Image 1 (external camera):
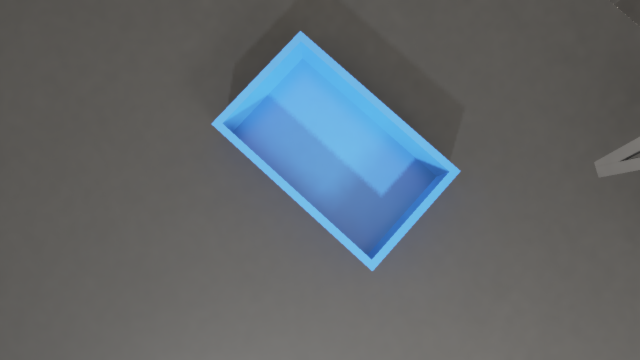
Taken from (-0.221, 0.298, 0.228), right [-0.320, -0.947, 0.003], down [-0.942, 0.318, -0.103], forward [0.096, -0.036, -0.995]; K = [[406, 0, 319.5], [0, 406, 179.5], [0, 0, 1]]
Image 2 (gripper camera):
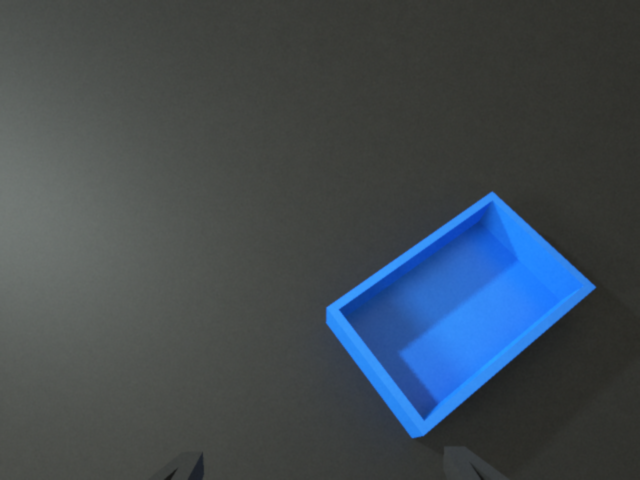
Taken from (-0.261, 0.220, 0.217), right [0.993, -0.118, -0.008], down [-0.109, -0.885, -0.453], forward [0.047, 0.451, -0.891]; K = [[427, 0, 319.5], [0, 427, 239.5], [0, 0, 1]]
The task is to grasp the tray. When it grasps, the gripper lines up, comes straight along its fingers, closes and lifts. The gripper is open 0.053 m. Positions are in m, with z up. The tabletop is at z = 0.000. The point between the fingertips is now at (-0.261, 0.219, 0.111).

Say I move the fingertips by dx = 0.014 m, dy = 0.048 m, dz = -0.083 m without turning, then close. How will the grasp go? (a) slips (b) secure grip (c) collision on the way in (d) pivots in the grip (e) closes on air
e

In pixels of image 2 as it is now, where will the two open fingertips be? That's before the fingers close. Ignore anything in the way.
(283, 335) and (402, 333)
